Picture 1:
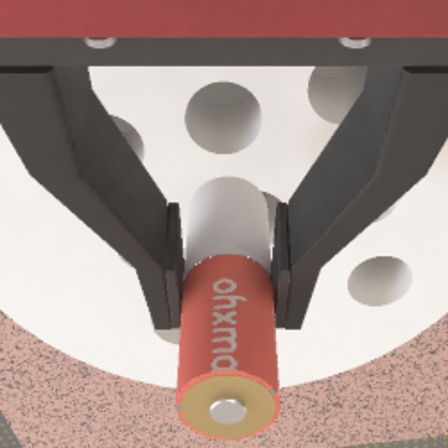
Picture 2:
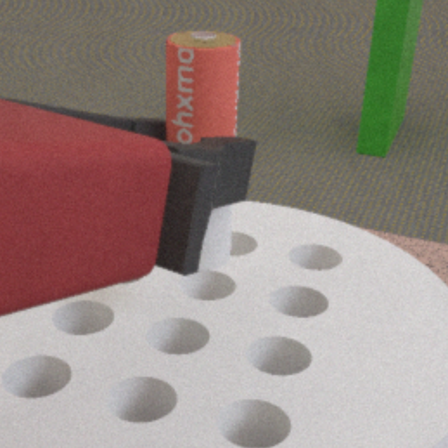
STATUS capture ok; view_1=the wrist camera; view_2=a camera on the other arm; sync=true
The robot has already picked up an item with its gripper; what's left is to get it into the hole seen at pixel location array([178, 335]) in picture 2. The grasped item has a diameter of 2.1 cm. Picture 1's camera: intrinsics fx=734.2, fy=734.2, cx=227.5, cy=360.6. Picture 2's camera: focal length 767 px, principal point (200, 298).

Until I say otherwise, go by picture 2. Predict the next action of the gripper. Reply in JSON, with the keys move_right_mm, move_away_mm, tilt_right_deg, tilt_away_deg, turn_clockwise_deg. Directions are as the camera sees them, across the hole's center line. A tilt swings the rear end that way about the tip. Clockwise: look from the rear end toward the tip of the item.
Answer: {"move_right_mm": -6.5, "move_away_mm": -12.4, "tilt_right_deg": 0, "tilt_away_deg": 0, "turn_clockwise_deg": 0}
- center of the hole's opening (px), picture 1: (223, 119)
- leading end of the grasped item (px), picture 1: (228, 210)
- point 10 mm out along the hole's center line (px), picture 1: (223, 137)
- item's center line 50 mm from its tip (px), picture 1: (228, 339)
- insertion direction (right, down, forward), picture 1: [0.00, -0.71, 0.71]
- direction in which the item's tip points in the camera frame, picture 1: [0.00, -0.71, 0.71]
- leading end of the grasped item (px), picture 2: (198, 256)
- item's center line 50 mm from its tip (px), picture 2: (201, 108)
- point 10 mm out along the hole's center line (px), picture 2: (178, 310)
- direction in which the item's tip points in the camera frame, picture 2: [-0.02, 0.85, 0.53]
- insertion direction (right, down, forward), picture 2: [-0.02, 0.85, 0.53]
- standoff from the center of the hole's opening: 23.5 mm
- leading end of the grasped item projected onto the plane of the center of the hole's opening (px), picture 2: (197, 315)
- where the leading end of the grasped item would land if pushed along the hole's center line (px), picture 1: (228, 164)
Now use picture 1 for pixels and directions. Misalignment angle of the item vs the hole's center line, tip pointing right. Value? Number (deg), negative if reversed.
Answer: 0
